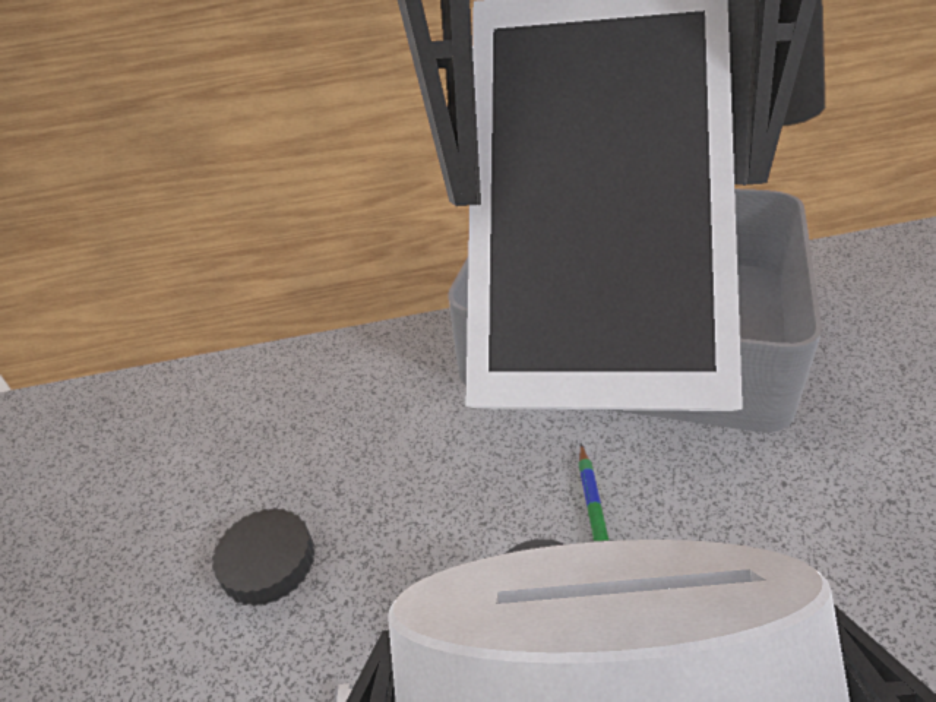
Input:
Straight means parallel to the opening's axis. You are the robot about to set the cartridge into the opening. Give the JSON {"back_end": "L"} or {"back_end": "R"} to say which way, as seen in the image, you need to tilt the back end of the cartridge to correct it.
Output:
{"back_end": "L"}
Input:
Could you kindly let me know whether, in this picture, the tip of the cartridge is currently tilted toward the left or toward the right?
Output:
The tip is tilted toward the left.
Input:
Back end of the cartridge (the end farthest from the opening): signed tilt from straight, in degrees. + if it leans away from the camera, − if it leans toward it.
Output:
2.3°
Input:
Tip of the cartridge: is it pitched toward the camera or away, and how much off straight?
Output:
Toward, 2.3°
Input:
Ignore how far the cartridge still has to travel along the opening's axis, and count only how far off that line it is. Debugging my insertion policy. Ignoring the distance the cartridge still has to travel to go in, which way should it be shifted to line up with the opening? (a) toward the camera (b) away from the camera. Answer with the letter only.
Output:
b
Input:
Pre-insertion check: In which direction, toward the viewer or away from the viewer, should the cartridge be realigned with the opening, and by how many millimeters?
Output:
Away from the viewer, 6.6 mm
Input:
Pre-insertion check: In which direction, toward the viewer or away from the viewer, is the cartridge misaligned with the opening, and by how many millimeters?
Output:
Toward the viewer, 6.6 mm
